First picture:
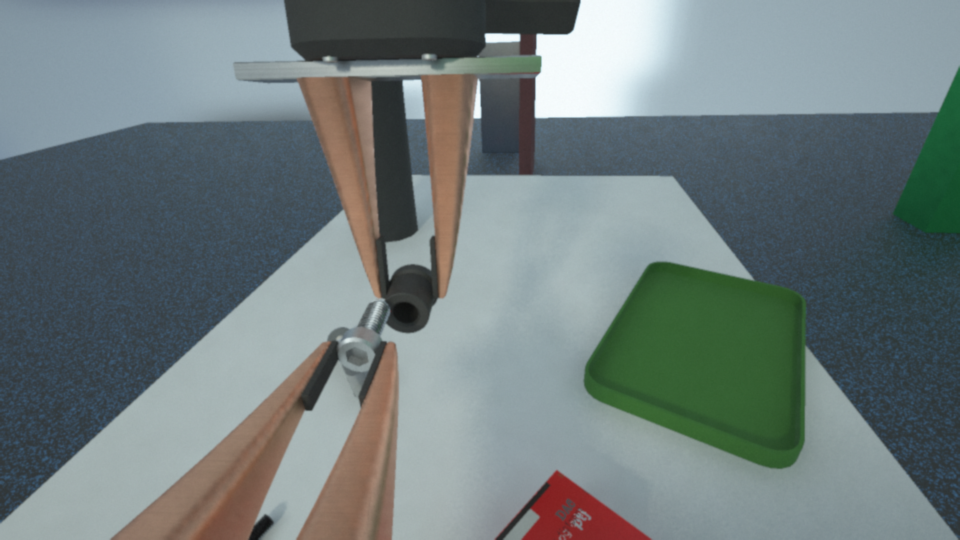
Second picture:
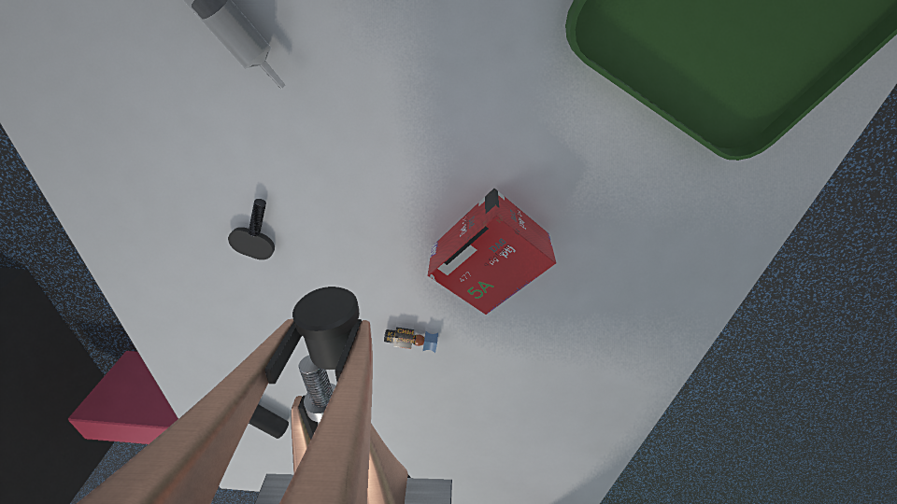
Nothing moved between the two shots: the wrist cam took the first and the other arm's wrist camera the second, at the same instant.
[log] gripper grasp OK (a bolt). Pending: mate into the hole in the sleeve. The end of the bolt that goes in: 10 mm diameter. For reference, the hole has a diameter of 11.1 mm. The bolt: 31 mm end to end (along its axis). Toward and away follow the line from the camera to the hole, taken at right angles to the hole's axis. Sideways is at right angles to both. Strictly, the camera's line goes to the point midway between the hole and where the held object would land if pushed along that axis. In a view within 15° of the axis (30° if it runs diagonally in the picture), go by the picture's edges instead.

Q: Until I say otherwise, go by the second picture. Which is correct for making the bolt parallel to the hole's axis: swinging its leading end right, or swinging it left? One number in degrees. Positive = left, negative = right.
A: 0.0

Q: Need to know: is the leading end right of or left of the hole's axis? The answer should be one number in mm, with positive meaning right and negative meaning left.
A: -10.8

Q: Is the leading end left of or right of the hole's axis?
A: Left
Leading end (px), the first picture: (379, 309)
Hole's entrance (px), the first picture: (405, 314)
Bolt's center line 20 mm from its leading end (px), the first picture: (365, 338)
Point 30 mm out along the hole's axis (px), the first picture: (388, 360)
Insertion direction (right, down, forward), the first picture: [0.04, -0.47, 0.88]
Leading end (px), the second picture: (310, 362)
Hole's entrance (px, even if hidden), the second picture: (336, 349)
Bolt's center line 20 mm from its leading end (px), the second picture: (320, 392)
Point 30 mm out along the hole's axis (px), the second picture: (348, 394)
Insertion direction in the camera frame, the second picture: [-0.01, -0.81, -0.58]
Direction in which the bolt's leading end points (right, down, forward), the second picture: [-0.01, -0.81, -0.58]
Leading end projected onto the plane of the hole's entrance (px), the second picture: (309, 358)
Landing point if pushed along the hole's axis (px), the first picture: (380, 305)
